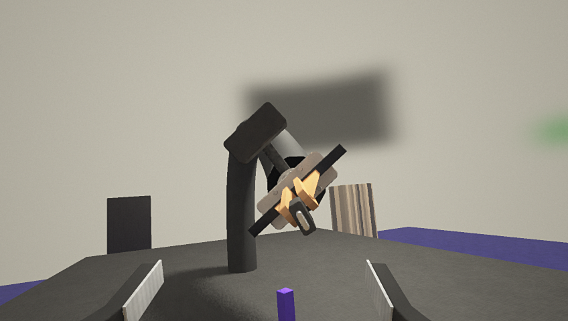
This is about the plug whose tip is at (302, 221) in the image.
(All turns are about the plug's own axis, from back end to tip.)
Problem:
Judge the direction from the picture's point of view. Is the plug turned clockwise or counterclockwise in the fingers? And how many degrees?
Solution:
Clockwise, 12.4 degrees
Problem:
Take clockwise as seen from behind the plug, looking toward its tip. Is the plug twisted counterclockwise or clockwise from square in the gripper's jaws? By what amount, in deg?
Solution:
Counterclockwise, 12.4 degrees
